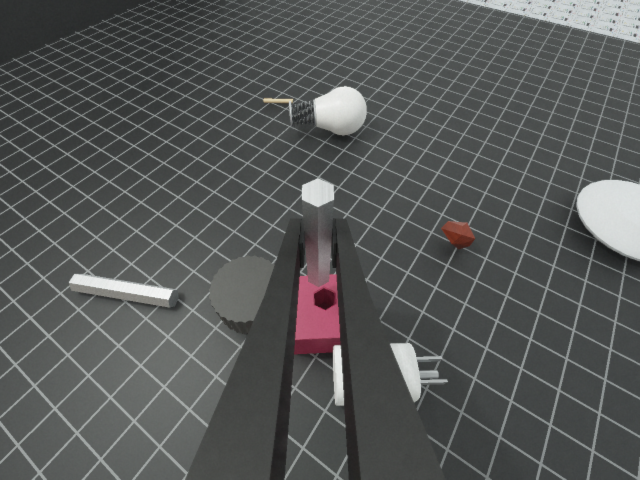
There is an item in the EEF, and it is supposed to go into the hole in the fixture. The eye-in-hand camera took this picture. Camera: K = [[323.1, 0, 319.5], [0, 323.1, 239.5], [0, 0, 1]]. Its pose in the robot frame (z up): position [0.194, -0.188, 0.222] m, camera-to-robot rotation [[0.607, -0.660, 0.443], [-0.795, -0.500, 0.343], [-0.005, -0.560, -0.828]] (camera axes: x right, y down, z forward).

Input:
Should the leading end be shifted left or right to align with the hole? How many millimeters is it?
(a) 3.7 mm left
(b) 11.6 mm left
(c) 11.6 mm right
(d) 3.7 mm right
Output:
d

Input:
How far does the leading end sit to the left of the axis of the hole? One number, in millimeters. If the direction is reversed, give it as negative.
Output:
+3.7

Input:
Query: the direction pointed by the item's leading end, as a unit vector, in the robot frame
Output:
[0.04, 0.03, -1.00]

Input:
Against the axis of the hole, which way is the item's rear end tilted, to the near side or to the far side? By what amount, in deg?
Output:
Near side, 3 degrees

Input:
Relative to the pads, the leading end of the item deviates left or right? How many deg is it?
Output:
0 degrees

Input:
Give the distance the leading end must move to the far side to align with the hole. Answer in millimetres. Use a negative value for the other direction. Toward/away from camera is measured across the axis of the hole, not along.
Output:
-4.8

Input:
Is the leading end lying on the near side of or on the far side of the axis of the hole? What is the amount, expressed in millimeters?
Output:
Far side, 4.8 mm

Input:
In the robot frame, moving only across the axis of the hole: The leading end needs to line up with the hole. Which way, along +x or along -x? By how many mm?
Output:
-x, 1.6 mm

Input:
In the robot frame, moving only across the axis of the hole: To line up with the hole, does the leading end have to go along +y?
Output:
No

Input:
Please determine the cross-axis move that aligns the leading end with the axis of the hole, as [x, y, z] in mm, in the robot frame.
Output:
[-1.6, -5.8, 0.0]

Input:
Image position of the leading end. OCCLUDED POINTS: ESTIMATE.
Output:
(318, 276)

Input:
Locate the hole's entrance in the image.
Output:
(324, 298)

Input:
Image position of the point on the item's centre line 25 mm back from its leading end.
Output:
(318, 255)

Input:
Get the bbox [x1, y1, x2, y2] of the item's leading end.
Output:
[308, 266, 329, 286]

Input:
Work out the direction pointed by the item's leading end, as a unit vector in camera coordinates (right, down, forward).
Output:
[0.00, 0.52, 0.86]

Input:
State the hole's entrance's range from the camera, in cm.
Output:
20.8 cm

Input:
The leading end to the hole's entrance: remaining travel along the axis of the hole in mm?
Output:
21.0 mm

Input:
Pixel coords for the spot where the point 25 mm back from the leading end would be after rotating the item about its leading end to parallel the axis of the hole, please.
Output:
(318, 253)

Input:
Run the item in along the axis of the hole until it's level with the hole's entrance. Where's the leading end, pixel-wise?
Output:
(318, 291)

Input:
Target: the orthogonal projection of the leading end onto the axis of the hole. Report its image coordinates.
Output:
(324, 283)
